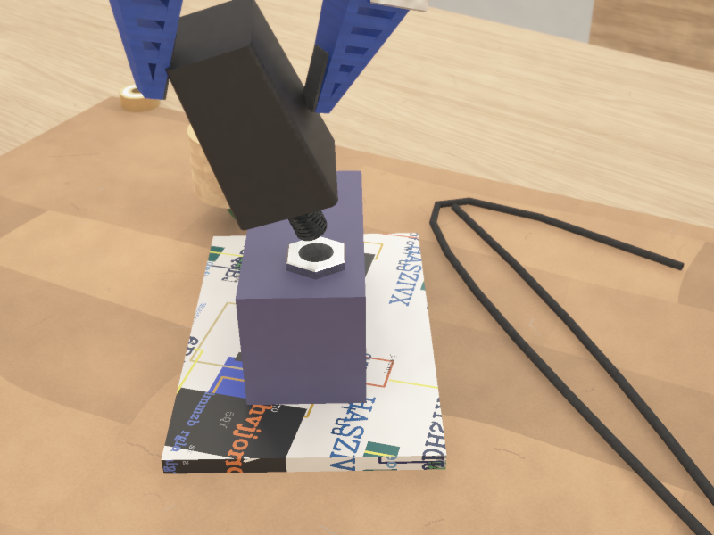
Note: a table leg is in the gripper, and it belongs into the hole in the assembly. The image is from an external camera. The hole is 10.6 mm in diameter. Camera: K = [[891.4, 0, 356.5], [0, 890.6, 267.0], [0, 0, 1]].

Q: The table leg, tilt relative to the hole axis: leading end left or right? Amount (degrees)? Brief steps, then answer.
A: Leading end at (312, 229)
50 mm back along its center line: (245, 101)
If it were straight, that would be at (304, 67)
The difference has a component of 59.5 px left
At about 3.87 px/mm, that's 59.5 / 3.87 = 15.4 mm
Its back end leans asin(15.4 / 50) = 18° that way, so its leading end points right
Answer: right, 18 deg
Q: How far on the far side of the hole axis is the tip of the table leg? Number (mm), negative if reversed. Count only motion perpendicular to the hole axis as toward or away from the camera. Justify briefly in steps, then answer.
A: Leading end at (312, 229), hole at (316, 252)
Gap along the axis ≈ 7.8 mm
Pushed straight in, it lands at (313, 251)
Its miss has a component of 1.0 px away from the camera
Scale that way ≈ 1.8 px/mm
Offset = 1.0 / 1.8 = 0.6 mm
Answer: 0.6
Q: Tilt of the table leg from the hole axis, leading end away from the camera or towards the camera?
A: away
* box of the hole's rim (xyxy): [298, 242, 333, 262]
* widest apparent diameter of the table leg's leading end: 32 px
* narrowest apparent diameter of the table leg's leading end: 22 px
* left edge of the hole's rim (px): (298, 253)
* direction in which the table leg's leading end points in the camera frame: [0.30, 0.62, 0.72]
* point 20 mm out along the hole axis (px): (313, 193)
